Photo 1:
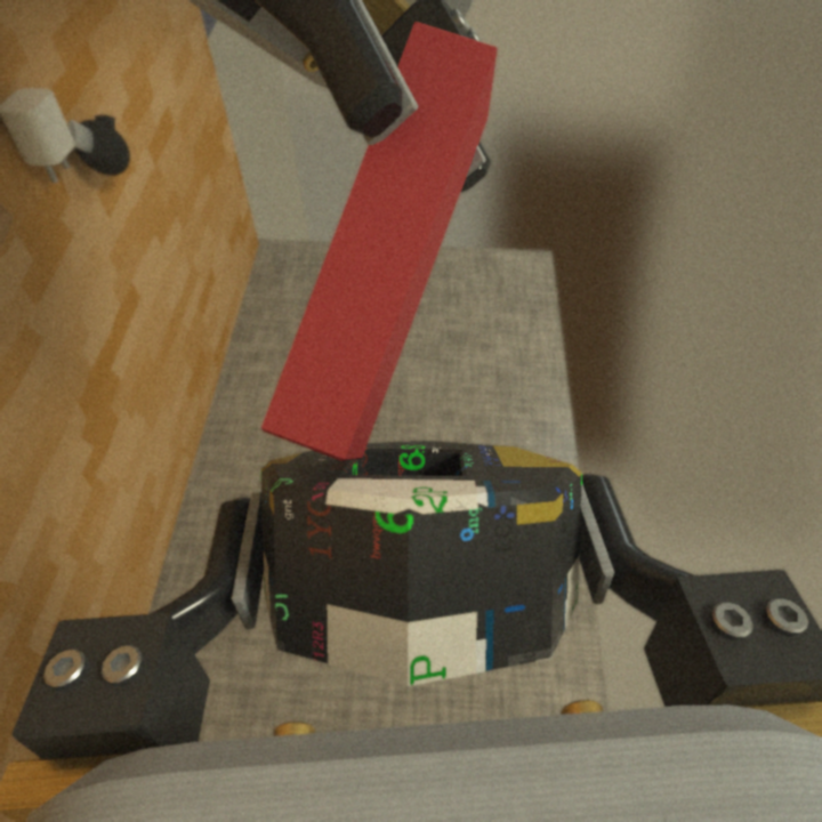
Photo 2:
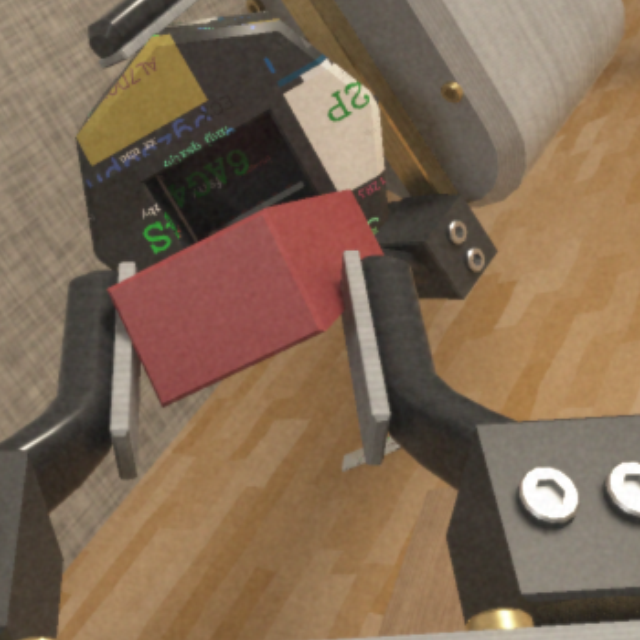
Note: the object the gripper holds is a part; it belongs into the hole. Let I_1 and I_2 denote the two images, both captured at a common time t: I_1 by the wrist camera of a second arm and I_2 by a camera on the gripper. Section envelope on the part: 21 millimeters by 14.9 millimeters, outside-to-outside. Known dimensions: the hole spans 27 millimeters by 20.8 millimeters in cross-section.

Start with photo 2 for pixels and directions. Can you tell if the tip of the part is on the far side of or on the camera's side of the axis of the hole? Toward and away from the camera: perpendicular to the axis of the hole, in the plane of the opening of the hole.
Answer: Far side
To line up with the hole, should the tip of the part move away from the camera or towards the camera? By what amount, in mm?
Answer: Towards, 14.3 mm
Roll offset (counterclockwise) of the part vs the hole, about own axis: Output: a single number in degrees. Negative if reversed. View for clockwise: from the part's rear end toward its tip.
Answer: -1
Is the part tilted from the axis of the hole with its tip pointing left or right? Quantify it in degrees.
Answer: Right, 12°
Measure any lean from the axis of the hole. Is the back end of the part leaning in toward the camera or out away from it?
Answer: toward
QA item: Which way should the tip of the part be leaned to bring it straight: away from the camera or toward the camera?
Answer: The tip should be leaned 18° toward the camera.
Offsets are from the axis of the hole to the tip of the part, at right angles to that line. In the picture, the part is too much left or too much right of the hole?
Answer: Too much right
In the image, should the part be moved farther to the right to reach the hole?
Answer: No
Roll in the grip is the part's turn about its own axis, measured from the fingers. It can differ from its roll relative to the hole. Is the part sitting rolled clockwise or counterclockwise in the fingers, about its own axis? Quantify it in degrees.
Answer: Counterclockwise, 24°
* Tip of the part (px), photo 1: (315, 446)
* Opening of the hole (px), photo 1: (407, 460)
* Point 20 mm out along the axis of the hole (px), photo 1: (407, 358)
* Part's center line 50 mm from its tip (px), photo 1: (410, 192)
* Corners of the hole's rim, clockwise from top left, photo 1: (364, 449), (459, 450), (463, 475), (342, 473)
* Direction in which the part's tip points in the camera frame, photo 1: [-0.35, 0.94, -0.04]
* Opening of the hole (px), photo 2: (233, 194)
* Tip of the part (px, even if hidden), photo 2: (319, 248)
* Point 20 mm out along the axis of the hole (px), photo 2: (240, 225)
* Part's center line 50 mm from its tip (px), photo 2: (260, 282)
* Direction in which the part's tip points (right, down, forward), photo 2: [0.24, 0.01, 0.97]
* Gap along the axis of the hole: 4.0 mm
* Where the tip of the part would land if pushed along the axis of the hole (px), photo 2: (316, 242)
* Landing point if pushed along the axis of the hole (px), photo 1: (315, 468)
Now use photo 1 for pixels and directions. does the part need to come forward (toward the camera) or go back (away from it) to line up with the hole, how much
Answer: back, 6.7 mm
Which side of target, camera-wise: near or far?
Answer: Near.
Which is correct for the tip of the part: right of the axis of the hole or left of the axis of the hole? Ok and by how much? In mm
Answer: Left, 17.3 mm
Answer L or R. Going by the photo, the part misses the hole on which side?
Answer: L
